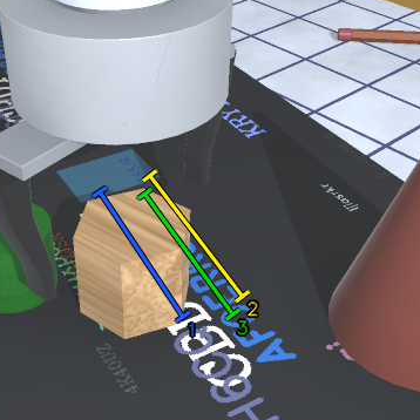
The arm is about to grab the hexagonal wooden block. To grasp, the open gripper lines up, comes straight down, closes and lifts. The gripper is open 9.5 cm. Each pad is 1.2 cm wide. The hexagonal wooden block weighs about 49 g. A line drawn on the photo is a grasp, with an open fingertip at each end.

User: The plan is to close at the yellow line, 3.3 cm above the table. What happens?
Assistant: A finger catches its edge, and pushes it aside.
